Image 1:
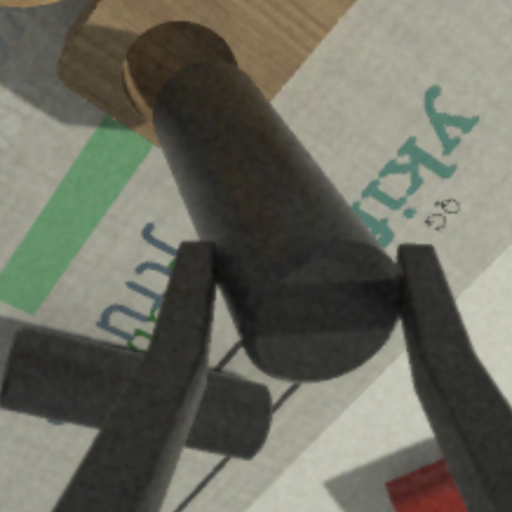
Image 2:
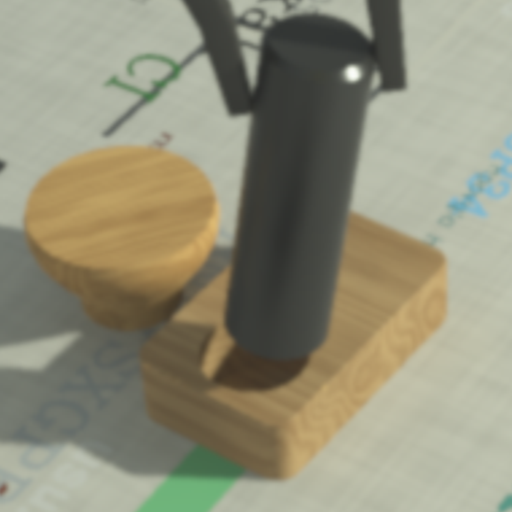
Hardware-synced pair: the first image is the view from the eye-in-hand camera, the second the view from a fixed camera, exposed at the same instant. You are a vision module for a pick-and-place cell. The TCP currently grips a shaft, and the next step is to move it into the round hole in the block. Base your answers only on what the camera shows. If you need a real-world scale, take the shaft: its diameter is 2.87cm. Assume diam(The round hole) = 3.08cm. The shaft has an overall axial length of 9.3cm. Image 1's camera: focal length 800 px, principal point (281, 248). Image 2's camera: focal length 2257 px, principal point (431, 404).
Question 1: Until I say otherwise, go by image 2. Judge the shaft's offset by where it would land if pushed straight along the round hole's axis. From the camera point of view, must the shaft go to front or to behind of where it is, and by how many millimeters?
To behind, 5 mm
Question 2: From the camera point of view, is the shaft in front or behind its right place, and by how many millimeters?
In front, 5 mm
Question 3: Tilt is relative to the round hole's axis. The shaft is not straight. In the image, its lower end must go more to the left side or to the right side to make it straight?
right
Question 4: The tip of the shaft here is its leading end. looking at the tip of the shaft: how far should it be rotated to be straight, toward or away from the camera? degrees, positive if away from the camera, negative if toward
+2.0°
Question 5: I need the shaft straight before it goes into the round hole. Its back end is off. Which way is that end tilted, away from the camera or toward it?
Away from the camera.
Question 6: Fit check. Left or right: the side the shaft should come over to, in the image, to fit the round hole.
Left
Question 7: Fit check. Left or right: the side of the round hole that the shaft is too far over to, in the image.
Right
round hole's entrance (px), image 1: (181, 77)
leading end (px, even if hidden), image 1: (207, 113)
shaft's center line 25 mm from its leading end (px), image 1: (230, 152)
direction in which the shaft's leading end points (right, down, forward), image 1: [-0.29, -0.50, 0.81]
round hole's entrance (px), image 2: (255, 352)
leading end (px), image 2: (275, 328)
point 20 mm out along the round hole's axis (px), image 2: (250, 299)
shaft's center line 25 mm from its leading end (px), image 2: (286, 257)
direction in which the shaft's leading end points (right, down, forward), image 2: [-0.16, 0.73, 0.67]
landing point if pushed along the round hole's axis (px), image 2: (278, 363)
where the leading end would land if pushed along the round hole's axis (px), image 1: (205, 93)
